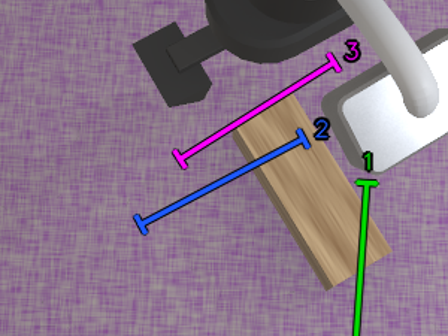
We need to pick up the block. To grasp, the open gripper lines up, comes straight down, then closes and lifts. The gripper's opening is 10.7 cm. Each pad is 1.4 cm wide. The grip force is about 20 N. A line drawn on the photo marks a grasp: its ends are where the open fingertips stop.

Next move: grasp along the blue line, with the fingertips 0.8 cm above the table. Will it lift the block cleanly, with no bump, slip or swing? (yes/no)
no
